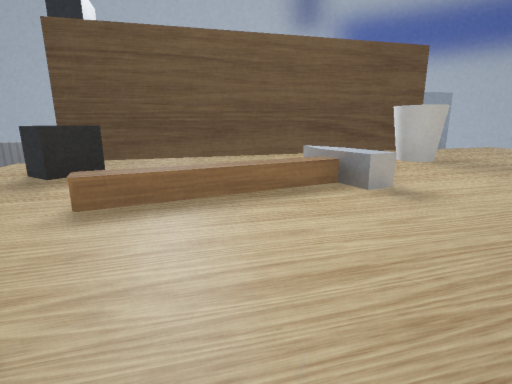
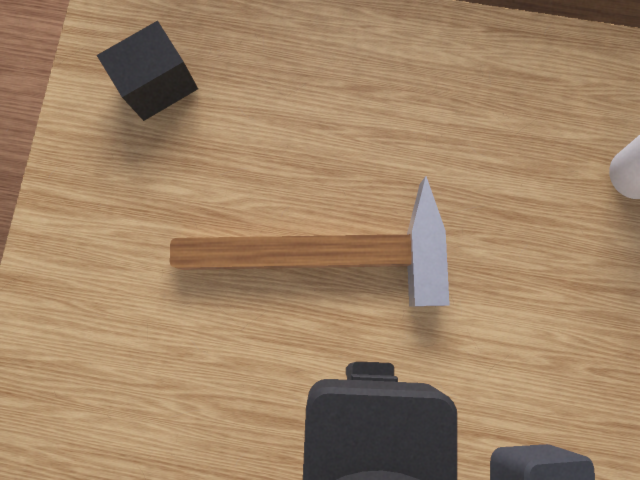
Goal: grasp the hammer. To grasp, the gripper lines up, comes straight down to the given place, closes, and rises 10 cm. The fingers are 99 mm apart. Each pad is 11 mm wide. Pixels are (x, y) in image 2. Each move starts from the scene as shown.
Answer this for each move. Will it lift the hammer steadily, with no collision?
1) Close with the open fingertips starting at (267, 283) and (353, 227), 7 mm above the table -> No
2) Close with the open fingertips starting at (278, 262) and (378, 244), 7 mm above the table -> No
